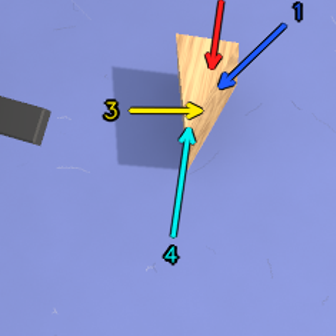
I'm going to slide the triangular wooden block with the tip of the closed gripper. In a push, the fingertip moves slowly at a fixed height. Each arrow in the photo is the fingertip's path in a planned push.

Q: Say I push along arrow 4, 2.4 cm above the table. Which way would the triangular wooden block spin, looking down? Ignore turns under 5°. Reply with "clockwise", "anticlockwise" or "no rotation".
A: no rotation
